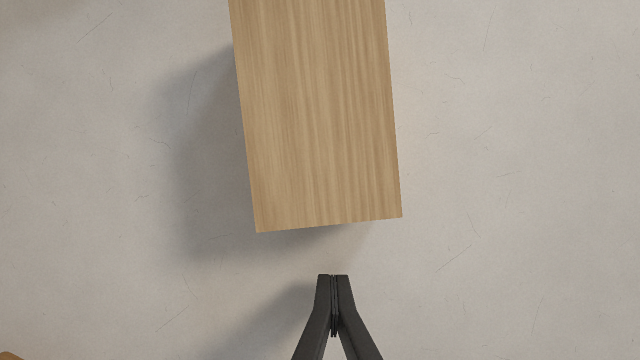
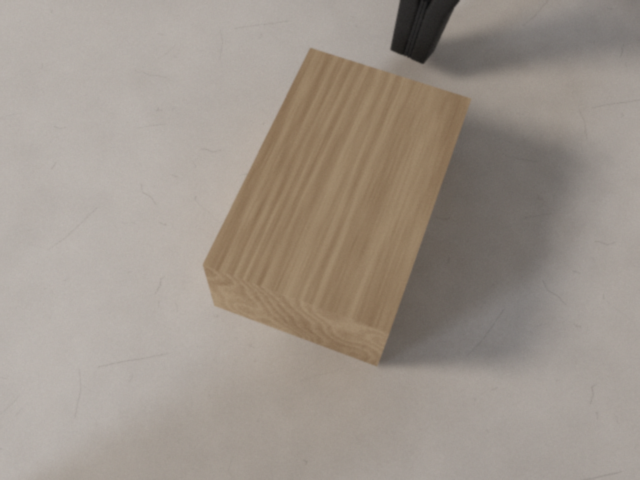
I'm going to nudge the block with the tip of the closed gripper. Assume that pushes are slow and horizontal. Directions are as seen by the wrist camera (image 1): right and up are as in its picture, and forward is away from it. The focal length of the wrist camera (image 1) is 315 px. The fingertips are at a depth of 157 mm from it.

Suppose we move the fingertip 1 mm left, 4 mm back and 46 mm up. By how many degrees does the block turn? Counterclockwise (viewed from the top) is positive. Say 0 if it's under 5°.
0
